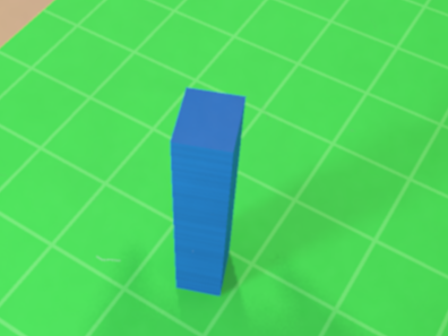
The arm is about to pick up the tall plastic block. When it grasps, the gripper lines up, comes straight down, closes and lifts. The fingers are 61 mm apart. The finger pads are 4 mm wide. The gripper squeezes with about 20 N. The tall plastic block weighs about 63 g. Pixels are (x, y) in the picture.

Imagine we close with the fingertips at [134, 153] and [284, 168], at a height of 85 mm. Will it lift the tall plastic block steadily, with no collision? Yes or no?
Yes
